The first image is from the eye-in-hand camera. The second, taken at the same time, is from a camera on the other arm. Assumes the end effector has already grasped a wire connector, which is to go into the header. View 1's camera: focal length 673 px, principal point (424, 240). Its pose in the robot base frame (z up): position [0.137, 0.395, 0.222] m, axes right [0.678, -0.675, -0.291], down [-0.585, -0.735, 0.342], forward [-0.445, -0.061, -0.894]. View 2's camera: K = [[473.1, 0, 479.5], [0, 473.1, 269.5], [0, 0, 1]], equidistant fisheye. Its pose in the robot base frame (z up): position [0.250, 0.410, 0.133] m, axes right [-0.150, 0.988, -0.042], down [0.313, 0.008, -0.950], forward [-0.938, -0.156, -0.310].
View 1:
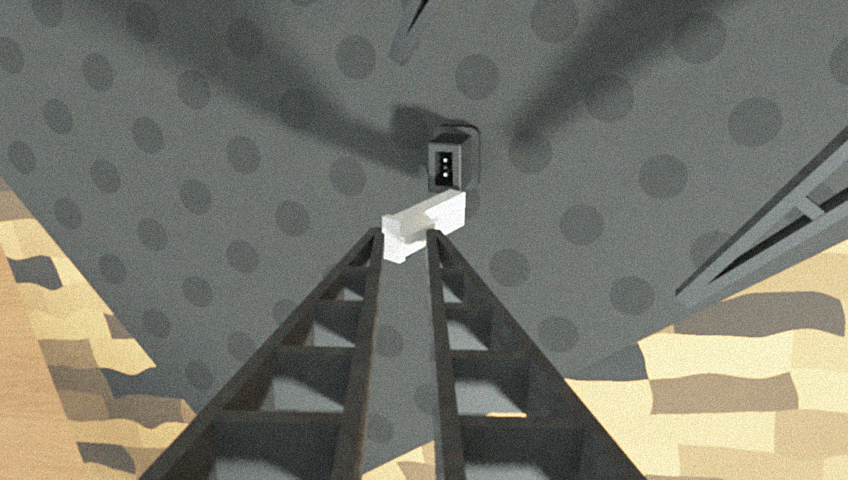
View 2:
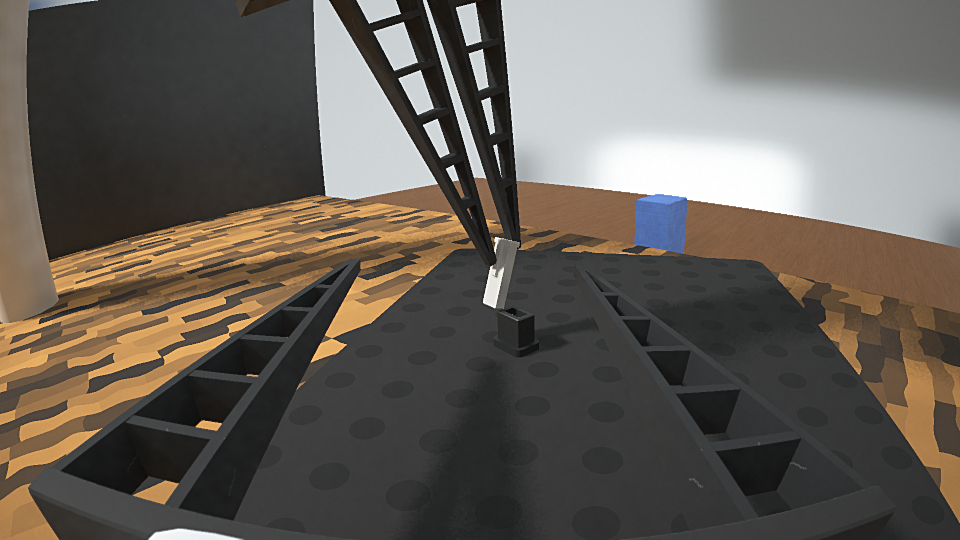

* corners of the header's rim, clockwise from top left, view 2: (503, 310), (512, 307), (527, 314), (518, 317)
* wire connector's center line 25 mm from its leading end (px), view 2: (505, 248)
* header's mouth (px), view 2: (515, 312)
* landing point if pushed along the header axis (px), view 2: (493, 308)
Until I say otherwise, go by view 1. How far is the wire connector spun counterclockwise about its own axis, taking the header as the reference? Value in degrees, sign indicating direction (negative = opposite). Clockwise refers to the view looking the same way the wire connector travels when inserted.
-2.8
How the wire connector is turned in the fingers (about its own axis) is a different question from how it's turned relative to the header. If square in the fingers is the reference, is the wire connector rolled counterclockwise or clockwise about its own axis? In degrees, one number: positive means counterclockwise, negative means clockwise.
1.4
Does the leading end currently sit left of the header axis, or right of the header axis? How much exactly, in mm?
right, 4.2 mm
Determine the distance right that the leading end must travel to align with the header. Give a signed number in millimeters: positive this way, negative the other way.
-4.2
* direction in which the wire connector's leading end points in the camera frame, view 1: [0.58, -0.31, 0.75]
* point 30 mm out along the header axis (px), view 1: (408, 202)
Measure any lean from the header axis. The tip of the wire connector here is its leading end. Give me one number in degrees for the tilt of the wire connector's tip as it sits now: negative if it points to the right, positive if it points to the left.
-18.9°
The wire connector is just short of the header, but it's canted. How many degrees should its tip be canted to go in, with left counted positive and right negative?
+18.9°
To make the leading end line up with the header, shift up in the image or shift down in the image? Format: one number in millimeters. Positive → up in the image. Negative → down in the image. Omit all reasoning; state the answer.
9.7
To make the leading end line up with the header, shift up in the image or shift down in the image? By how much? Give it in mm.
up, 9.7 mm
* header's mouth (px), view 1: (443, 169)
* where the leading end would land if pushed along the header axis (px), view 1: (458, 205)
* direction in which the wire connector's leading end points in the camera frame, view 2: [-0.21, 0.97, 0.10]
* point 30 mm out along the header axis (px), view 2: (514, 241)
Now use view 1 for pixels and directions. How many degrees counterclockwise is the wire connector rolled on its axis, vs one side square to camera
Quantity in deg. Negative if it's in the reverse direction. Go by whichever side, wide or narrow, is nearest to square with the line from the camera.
-34.5
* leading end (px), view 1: (457, 206)
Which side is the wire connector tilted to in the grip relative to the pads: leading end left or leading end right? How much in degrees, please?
right, 36.6°
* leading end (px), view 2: (492, 306)
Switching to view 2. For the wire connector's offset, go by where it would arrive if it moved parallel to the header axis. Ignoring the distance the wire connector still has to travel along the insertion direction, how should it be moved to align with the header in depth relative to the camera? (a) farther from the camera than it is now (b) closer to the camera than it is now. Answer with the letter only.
b
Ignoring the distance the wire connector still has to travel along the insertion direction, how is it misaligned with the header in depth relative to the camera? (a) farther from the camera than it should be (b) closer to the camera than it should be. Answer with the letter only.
a
